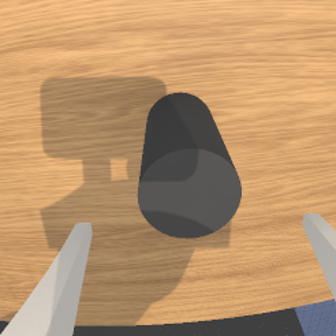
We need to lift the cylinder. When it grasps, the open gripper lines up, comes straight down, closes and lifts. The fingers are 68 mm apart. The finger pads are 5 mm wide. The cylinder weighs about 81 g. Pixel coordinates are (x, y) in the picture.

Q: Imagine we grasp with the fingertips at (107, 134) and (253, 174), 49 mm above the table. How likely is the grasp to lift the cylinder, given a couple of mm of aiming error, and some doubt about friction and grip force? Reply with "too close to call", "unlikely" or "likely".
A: likely
